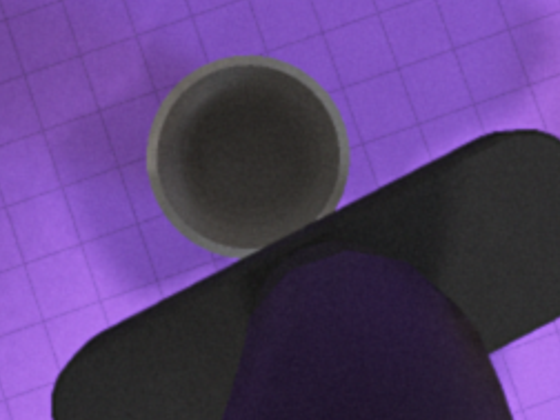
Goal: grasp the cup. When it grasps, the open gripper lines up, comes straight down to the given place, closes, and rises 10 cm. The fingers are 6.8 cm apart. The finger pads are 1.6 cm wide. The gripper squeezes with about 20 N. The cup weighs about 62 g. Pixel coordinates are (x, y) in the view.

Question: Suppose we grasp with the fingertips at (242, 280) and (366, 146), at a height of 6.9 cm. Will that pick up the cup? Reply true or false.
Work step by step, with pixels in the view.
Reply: Way in: clear.
The fingers overlap it by 2.9 cm from their tips.
They only catch its edge, so the first finger pushes it aside.
Answer: false
